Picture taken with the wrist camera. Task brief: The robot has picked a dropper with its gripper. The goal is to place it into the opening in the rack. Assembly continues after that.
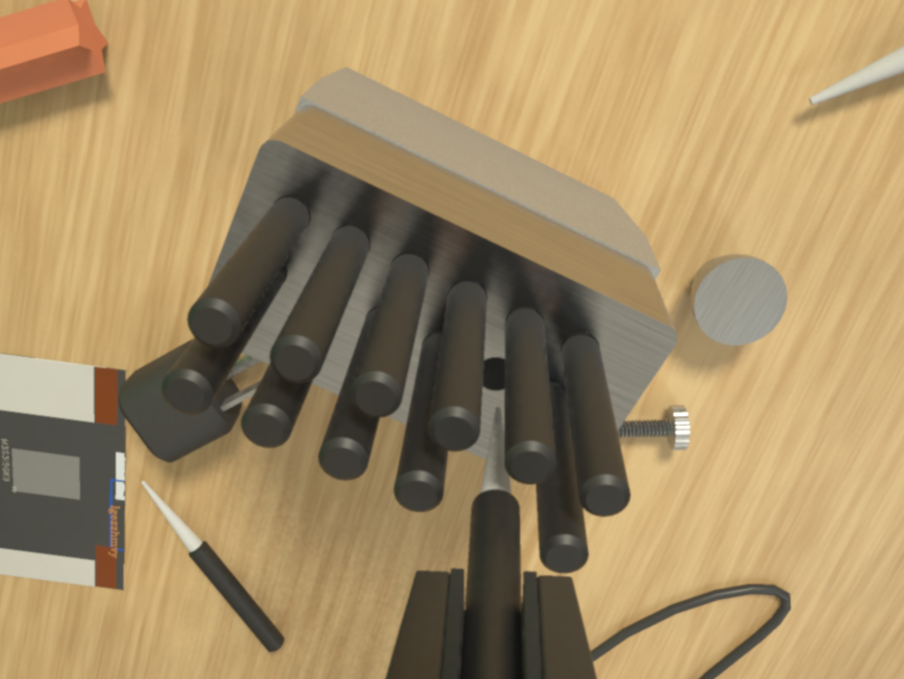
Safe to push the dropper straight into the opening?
Yes. It's lined up and straight, so slide it straight in.
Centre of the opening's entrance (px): [495, 374]
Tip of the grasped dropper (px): [498, 409]
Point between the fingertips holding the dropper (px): [492, 611]
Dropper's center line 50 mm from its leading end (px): [493, 595]
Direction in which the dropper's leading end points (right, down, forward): [0.08, -0.45, 0.89]
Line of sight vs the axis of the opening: 28 deg
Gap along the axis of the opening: 13.9 mm
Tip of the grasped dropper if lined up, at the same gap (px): [494, 409]
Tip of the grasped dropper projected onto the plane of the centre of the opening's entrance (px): [498, 374]
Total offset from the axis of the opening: 0.6 mm
